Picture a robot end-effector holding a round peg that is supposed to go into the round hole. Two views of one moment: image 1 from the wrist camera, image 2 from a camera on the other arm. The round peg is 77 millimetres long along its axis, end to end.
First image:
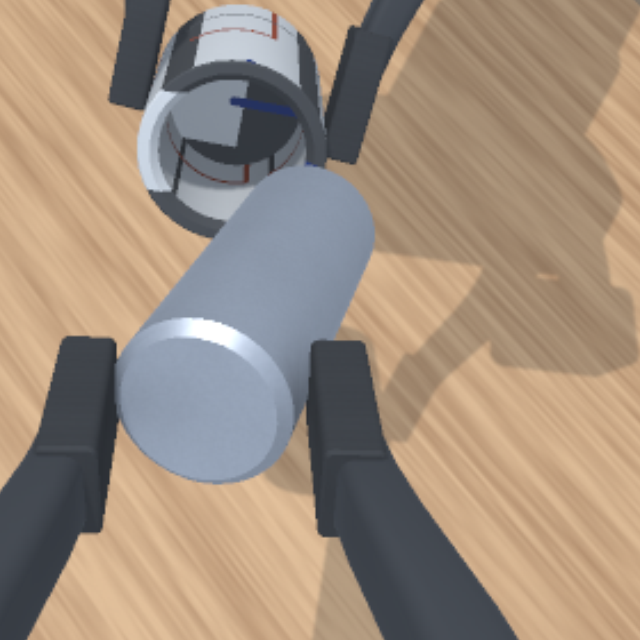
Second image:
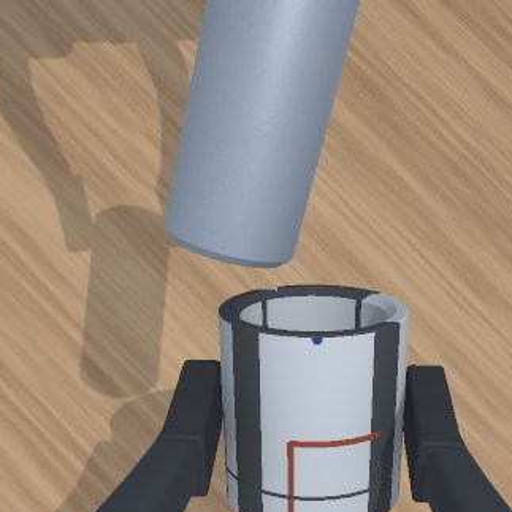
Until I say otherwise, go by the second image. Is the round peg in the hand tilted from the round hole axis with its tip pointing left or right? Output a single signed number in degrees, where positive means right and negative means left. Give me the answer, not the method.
-15
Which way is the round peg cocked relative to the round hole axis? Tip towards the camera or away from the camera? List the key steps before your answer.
If it were straight, the round peg would be seen about 79° from end-on
It's seen about 76° from end-on
Its back end leans 79 - 76 = 3° towards the camera, so its tip points away from the camera
So: Away
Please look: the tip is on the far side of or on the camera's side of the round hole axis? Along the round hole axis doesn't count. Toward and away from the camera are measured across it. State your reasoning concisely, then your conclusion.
The second image: tip at (228, 248), round hole at (313, 306)
The first image: tip at (308, 228), round hole at (231, 156)
Let g be the gap along the axis, d the offset away from the second image's camera, and s the offset to the right in the second image
s ≈ -18.1 mm
In the second image it looks 12.3 mm out along the axis: 0.96 g + 0.27 d + 0.02 s = 12.3
In the first image it looks 13.2 mm out along the axis: 0.37 g + 0.93 d - 0.07 s = 13.2
Solving: g = 10.8 mm, d = 8.5 mm
So: Far side
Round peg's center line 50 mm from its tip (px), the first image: (245, 332)
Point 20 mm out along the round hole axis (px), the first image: (227, 195)
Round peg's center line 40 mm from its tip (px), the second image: (272, 52)
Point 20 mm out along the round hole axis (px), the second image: (314, 210)
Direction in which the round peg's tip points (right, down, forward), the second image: [-0.26, 0.89, 0.37]
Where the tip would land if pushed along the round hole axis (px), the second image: (229, 297)
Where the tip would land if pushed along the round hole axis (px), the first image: (307, 207)
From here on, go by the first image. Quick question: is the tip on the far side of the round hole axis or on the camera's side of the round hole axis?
Far side
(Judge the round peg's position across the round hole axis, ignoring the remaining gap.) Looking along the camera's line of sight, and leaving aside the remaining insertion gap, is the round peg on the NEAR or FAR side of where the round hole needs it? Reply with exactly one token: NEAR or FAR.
FAR
